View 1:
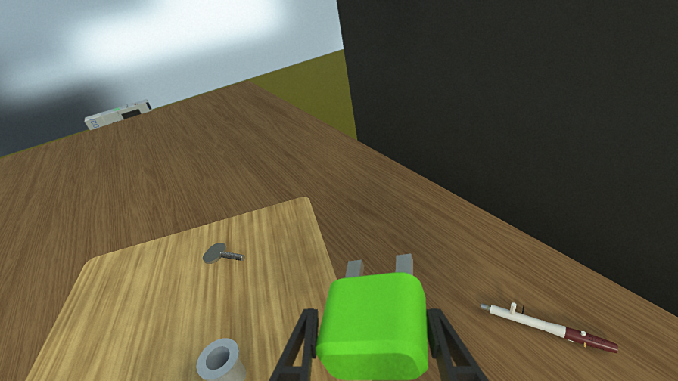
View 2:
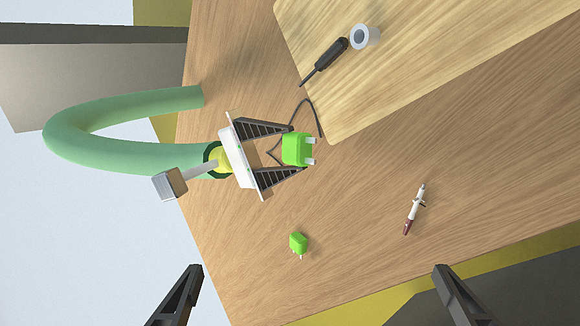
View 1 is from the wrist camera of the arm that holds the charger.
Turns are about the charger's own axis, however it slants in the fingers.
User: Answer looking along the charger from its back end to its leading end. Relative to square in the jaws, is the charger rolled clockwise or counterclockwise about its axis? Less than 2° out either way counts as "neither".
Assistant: Counterclockwise
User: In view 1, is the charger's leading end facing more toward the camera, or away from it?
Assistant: Away
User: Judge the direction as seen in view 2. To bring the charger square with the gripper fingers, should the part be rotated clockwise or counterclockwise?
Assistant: Counterclockwise
